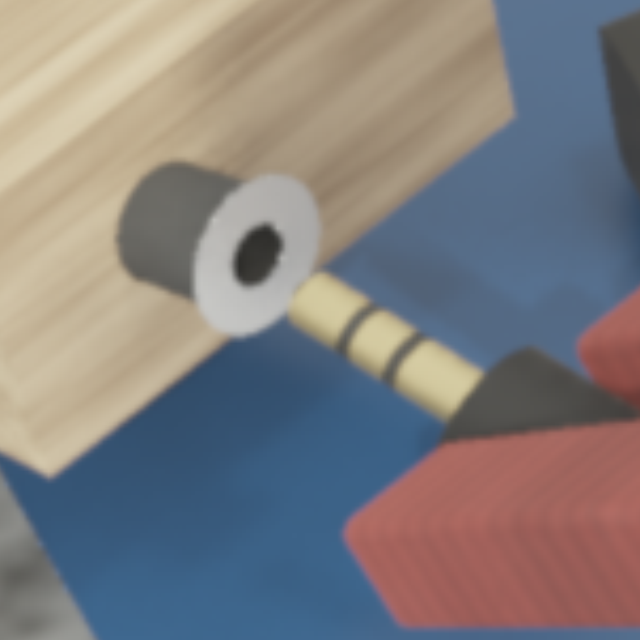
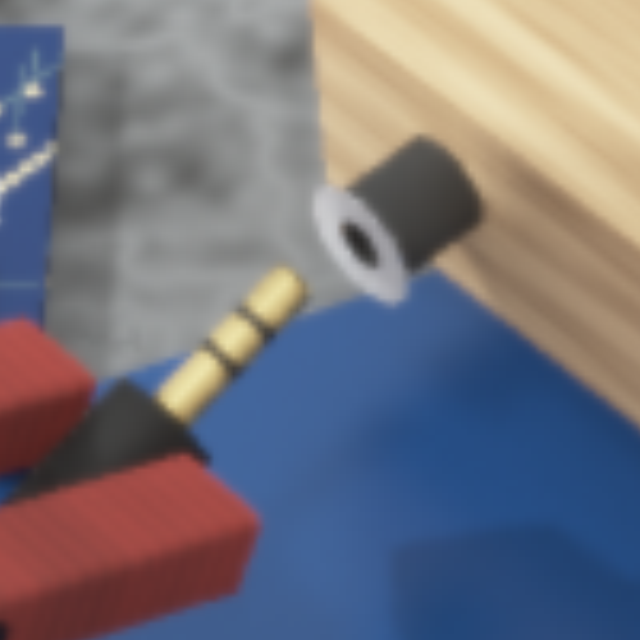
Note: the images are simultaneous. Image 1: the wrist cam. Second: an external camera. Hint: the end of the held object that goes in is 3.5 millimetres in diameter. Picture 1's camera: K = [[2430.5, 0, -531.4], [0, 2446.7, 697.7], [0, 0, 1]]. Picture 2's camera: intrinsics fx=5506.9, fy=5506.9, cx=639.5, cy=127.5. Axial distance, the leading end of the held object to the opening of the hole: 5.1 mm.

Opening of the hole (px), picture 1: (257,255)
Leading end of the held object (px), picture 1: (303,294)
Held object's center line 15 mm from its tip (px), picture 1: (503,423)
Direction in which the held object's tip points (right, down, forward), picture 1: [-0.57, -0.58, 0.58]
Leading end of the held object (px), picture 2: (298,278)
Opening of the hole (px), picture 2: (360,244)
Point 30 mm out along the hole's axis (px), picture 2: (46,477)
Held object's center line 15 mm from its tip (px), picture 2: (156,428)
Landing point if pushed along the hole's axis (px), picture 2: (349,240)
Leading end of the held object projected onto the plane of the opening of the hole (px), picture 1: (244,272)
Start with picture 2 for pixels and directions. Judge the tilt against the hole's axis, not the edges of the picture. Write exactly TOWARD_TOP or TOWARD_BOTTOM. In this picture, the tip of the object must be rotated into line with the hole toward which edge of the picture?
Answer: TOWARD_BOTTOM
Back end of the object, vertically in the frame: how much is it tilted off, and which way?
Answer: 10°, down
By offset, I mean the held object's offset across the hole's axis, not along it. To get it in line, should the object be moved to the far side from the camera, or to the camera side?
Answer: To the camera side, 1.1 mm.
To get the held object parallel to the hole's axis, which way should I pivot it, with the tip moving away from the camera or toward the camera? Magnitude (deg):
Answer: Away, 14°
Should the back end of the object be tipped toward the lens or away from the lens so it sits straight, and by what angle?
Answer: Toward the lens, 14°
